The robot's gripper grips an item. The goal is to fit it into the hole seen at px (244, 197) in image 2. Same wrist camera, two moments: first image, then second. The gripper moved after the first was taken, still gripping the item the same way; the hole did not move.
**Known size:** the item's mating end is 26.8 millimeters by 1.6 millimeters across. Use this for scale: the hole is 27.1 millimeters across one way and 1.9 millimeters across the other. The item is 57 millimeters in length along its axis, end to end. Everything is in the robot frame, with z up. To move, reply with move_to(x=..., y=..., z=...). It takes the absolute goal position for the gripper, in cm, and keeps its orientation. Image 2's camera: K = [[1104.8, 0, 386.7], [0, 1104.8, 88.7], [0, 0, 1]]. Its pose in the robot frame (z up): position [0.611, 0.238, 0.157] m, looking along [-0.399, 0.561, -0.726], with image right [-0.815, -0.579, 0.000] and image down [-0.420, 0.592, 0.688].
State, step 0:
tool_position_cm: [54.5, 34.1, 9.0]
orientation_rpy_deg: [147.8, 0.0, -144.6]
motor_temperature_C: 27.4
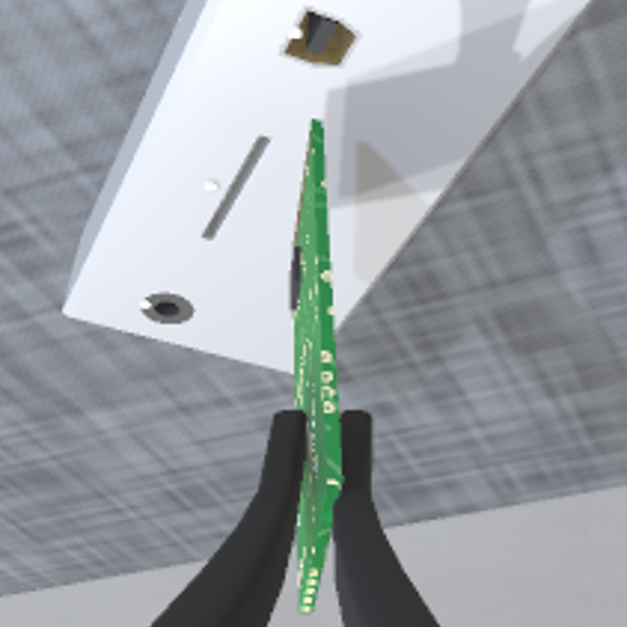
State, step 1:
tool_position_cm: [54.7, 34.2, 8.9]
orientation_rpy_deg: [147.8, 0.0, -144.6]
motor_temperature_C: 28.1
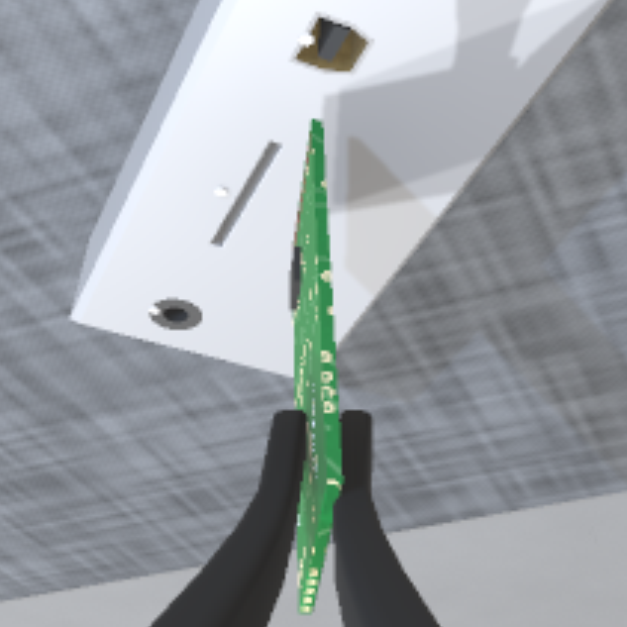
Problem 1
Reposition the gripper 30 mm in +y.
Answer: move_to(x=54.7, y=37.2, z=8.9)
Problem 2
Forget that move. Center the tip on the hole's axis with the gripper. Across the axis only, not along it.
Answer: move_to(x=55.0, y=35.5, z=8.9)
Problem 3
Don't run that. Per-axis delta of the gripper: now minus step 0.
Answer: [0.2, 0.1, -0.1]
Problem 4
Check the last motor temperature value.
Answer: 28.1 C
